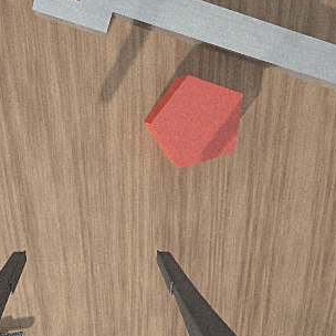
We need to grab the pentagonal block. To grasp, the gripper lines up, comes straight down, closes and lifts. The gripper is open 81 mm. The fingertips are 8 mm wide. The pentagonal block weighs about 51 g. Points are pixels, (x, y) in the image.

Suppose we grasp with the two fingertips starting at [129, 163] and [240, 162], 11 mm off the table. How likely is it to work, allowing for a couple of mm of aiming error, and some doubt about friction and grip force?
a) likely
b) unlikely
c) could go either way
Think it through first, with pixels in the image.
Way in: clear.
The fingers overlap it by 12 mm from their tips.
They only catch its edge, so the first finger pushes it aside.
Answer: b
